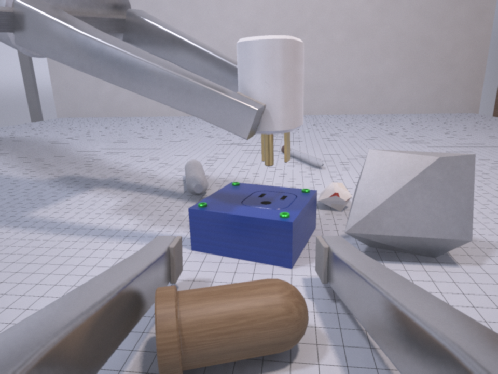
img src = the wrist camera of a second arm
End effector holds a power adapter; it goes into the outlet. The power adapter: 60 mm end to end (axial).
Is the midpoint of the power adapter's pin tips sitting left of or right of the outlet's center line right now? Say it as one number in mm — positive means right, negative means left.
1.8

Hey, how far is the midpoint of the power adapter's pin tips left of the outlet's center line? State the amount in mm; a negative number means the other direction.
-1.8

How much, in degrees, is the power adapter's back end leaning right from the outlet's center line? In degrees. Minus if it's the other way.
-1

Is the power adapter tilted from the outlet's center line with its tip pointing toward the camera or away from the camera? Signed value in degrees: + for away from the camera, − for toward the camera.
0

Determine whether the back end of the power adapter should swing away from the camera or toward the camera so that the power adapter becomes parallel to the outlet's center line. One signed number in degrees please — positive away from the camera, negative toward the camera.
0

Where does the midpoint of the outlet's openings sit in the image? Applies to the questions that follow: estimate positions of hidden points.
[269, 199]

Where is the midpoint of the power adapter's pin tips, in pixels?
[273, 163]

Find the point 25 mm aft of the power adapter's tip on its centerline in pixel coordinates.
[272, 114]

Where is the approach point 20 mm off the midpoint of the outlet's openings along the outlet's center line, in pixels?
[269, 163]

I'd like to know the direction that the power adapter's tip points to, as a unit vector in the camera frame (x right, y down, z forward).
[0.04, 0.96, 0.29]

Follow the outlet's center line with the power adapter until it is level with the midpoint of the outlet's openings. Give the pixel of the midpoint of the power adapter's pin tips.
[273, 199]

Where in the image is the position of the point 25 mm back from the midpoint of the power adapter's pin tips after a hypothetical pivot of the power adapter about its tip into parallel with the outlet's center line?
[272, 114]
